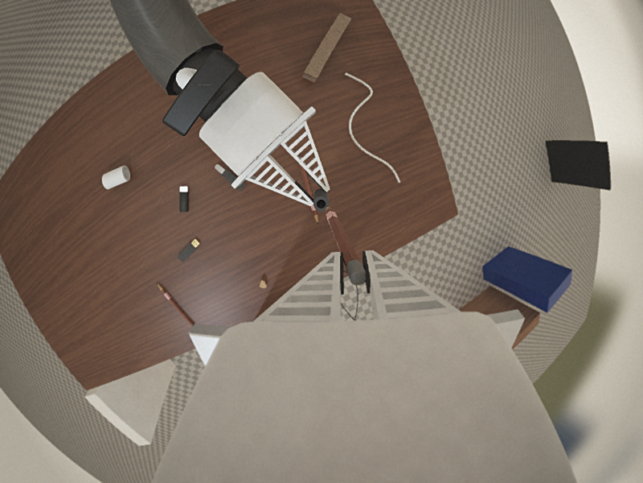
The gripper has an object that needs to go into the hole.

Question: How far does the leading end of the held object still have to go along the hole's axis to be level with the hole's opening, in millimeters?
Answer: Can't tell exactly at this size: roughly 6 to 31 mm. A closer look would help.
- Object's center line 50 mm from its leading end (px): (335, 224)
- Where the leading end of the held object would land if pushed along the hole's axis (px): (326, 203)
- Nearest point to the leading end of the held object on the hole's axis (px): (321, 207)
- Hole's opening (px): (321, 204)
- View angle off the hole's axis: 15°
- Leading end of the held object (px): (327, 206)
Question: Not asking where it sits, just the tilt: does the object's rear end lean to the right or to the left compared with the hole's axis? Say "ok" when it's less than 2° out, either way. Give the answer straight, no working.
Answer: Right
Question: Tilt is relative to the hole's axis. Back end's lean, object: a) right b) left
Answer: a
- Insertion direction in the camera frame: [-0.01, -0.40, 0.92]
